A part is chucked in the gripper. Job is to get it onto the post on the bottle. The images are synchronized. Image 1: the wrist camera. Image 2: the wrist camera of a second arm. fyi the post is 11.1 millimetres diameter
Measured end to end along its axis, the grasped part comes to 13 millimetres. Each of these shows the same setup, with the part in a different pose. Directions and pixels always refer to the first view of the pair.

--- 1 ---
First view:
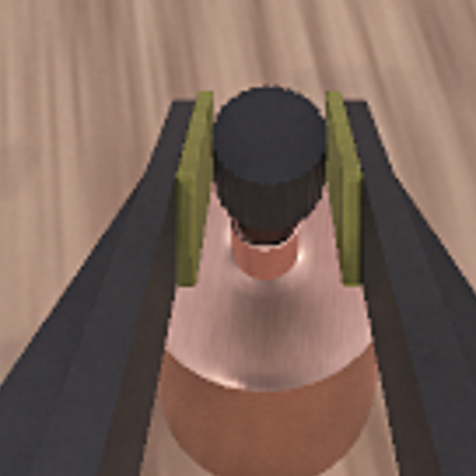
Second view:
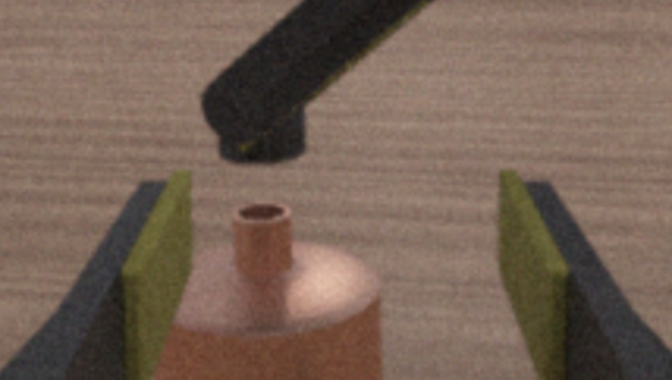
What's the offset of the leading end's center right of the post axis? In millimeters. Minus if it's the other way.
1

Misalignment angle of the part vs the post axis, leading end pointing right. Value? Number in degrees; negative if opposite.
0

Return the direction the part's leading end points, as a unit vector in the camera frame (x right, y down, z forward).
[0.00, 0.66, 0.75]

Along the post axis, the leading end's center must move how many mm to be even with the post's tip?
12 mm

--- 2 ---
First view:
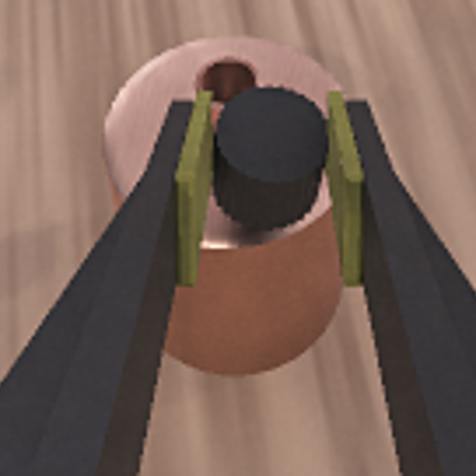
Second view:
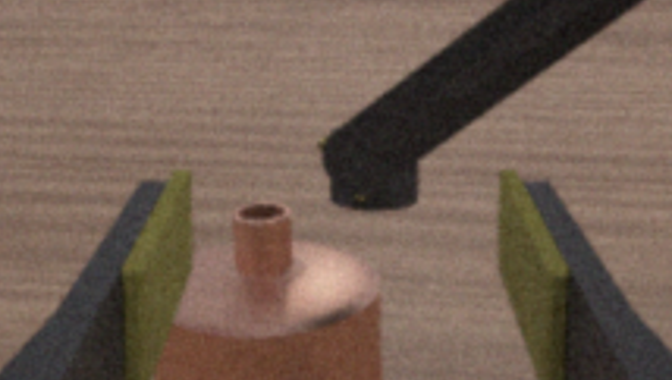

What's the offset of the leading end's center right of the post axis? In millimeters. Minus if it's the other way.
5

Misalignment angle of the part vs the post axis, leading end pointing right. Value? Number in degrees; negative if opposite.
-5

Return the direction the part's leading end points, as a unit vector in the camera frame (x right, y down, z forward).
[-0.09, 0.68, 0.73]

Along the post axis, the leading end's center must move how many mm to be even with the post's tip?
2 mm

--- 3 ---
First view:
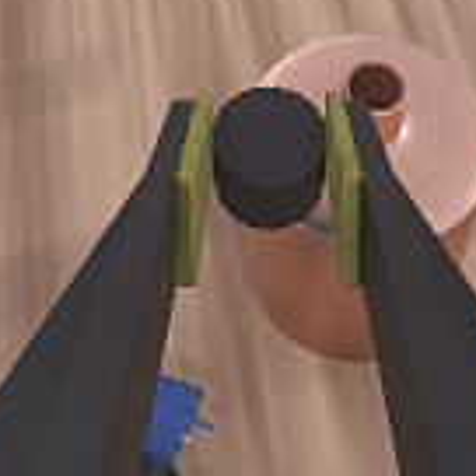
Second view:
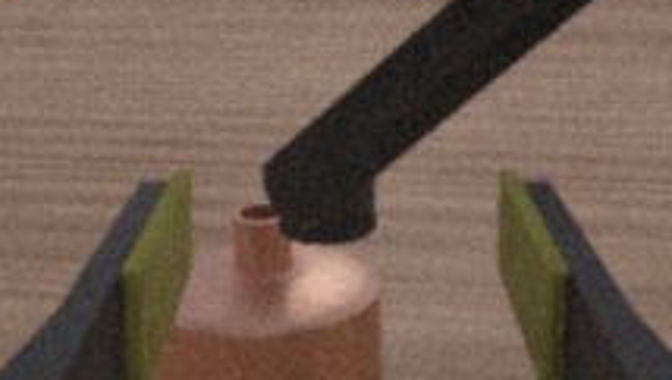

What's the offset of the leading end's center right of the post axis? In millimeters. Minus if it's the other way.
-15

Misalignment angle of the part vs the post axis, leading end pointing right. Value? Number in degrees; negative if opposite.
0

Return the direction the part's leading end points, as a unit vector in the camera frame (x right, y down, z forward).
[0.00, 0.64, 0.77]

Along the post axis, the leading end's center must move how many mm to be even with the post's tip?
6 mm

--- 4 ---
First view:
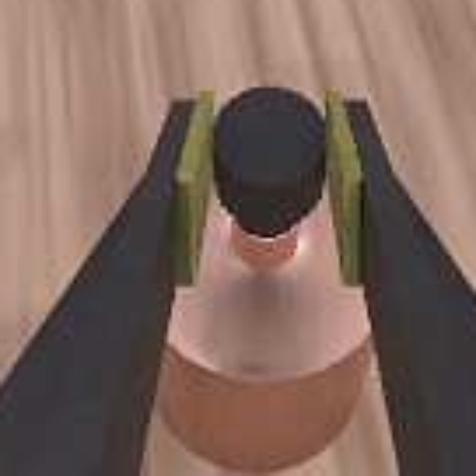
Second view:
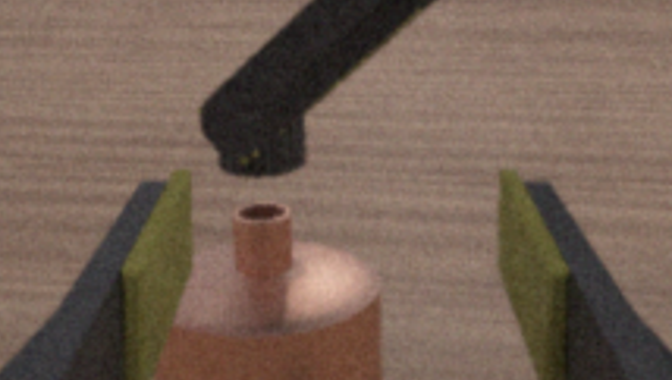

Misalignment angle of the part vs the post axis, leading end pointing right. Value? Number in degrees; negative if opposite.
2

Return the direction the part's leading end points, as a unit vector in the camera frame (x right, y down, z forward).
[0.00, 0.64, 0.77]

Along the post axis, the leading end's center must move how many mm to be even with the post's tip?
10 mm
